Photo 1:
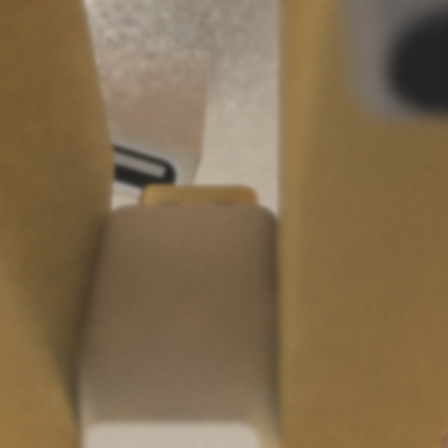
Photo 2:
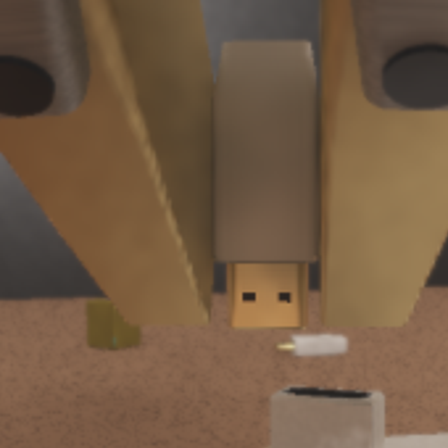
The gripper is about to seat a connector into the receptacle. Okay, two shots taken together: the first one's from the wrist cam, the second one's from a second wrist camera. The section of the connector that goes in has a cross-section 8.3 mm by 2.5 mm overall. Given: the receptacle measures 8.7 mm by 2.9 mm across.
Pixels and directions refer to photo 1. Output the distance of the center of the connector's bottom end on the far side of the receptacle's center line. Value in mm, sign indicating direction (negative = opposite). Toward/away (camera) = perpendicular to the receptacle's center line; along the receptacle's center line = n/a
-1.9
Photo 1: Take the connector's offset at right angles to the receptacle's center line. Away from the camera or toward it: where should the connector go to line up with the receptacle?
Away from it
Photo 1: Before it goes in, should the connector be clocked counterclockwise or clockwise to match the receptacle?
clockwise
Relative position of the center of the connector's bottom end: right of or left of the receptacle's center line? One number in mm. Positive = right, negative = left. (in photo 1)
5.9
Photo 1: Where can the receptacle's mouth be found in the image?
(119, 164)
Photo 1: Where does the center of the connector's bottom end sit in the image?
(199, 200)
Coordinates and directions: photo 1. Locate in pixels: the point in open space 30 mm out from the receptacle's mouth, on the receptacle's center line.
(68, 410)
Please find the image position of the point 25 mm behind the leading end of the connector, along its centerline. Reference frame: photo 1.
(178, 421)
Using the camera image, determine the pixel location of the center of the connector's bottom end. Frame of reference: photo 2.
(267, 328)
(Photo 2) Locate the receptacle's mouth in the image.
(327, 393)
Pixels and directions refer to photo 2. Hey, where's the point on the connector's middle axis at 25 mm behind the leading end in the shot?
(267, 85)
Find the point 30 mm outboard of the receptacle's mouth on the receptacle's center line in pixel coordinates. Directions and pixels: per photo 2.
(327, 105)
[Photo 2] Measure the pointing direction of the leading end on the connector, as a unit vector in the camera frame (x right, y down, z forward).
[0.00, 1.00, 0.09]
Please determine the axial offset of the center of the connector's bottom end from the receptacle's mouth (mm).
7.0 mm
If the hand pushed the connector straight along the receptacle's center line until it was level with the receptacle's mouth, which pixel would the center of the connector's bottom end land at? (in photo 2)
(268, 394)
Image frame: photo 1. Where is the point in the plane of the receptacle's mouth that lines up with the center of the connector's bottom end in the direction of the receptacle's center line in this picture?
(203, 154)
